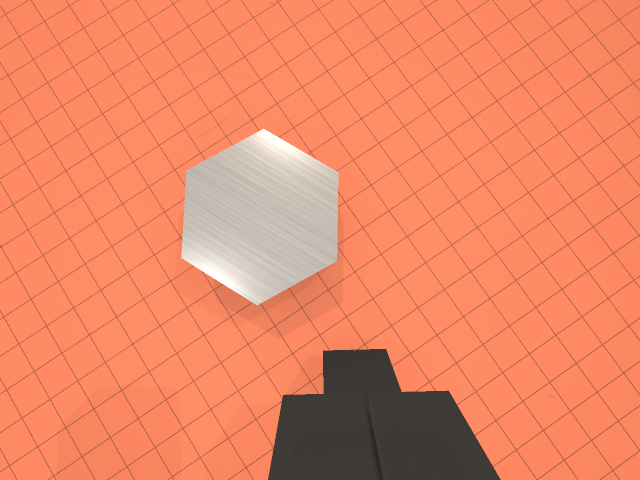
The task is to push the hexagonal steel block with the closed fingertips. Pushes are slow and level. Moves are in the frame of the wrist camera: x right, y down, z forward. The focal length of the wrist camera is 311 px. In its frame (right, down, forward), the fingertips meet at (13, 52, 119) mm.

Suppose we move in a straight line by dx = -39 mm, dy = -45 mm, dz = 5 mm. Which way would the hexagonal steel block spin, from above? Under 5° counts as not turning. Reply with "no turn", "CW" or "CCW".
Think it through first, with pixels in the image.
The push goes from (354, 375) to (256, 257).
In the image, it goes mostly up.
The center of mass is at (267, 220).
The push's line passes left of the center of mass.
Pushing up, left of the center of mass, turns it clockwise.
Answer: CW

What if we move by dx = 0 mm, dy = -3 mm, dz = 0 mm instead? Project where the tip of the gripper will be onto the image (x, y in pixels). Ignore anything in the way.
(354, 367)

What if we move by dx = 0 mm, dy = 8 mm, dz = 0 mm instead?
(354, 396)
